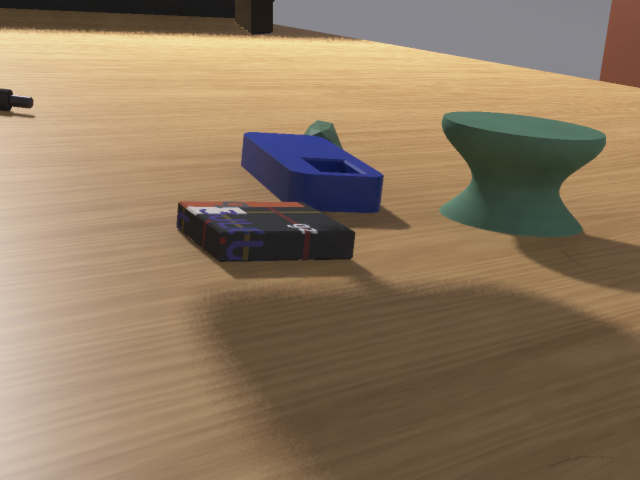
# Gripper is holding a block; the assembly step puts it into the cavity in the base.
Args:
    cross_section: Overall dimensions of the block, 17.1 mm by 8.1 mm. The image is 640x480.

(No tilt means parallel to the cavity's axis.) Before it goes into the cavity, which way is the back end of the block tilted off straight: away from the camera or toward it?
The back end is tilted 10° toward the camera.
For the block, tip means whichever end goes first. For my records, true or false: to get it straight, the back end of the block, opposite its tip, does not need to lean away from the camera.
False
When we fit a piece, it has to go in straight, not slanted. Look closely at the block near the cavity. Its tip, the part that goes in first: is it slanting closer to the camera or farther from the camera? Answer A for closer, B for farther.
B
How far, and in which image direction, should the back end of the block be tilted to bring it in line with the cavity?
5° to the right
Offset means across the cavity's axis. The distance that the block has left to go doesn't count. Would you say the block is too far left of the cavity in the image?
Yes
